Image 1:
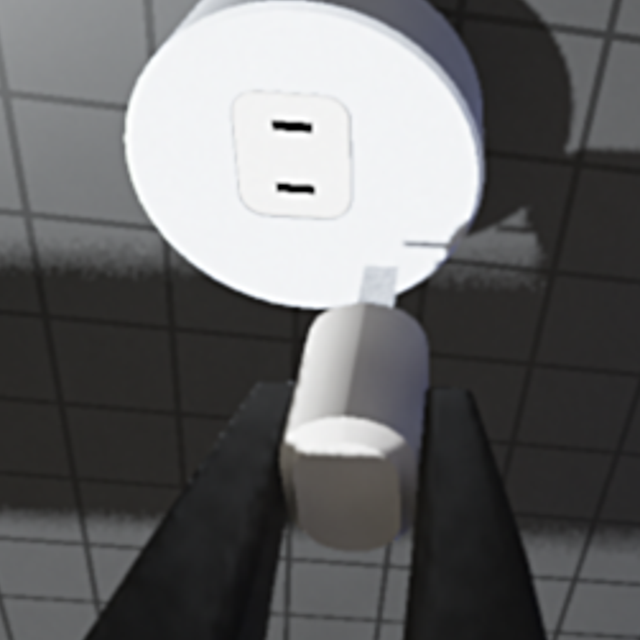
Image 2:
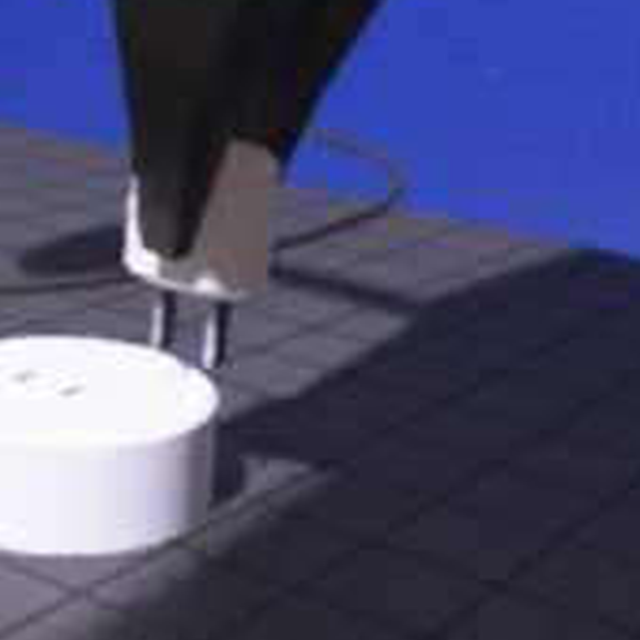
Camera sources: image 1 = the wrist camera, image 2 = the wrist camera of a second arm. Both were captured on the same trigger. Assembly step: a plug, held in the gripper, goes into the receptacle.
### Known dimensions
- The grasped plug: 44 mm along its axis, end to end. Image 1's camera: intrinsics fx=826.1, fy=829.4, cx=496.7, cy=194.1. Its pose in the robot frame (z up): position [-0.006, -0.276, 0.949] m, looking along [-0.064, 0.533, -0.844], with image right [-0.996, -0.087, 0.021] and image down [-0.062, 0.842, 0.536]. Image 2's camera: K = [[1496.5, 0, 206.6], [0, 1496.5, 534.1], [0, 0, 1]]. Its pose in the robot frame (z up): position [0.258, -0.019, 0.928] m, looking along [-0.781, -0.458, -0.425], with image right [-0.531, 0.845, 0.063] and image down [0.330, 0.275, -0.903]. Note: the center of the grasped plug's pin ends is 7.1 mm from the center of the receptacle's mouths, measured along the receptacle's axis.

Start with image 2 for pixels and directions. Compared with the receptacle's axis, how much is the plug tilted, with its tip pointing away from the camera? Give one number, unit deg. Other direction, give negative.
+2
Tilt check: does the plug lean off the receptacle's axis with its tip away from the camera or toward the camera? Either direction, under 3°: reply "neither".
neither
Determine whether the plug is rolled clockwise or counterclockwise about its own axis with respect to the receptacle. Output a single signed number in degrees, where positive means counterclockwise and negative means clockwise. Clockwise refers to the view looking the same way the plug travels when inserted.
+2
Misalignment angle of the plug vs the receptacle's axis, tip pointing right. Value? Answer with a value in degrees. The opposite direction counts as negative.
-1
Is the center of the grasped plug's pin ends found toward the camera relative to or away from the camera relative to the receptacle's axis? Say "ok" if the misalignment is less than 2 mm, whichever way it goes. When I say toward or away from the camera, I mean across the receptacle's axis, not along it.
ok
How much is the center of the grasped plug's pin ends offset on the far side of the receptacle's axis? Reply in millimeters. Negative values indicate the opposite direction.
+0.4
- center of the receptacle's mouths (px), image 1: [293, 158]
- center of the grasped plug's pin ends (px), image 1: [383, 293]
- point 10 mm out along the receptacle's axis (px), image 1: [282, 188]
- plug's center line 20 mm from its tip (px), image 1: [369, 373]
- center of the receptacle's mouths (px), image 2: [47, 383]
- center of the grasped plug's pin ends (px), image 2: [188, 357]
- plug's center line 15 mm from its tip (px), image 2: [194, 288]
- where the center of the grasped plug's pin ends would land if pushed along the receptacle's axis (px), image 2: [186, 389]
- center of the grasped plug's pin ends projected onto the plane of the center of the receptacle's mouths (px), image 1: [386, 270]
